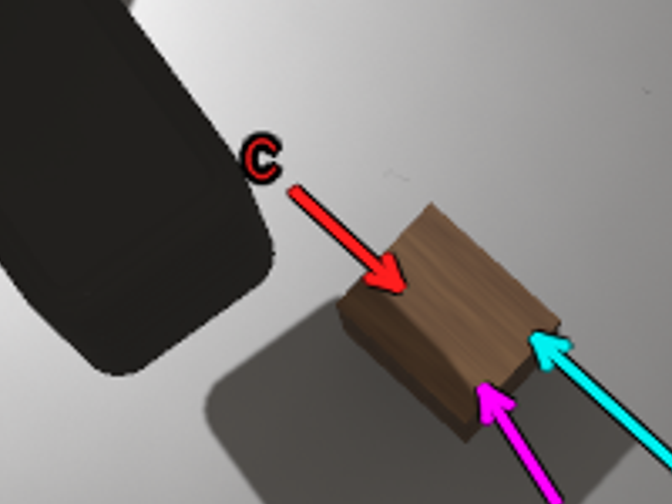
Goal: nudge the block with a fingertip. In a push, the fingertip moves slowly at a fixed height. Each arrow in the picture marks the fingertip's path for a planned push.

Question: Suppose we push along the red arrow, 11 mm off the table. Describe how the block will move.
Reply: It slides along with almost no turn.
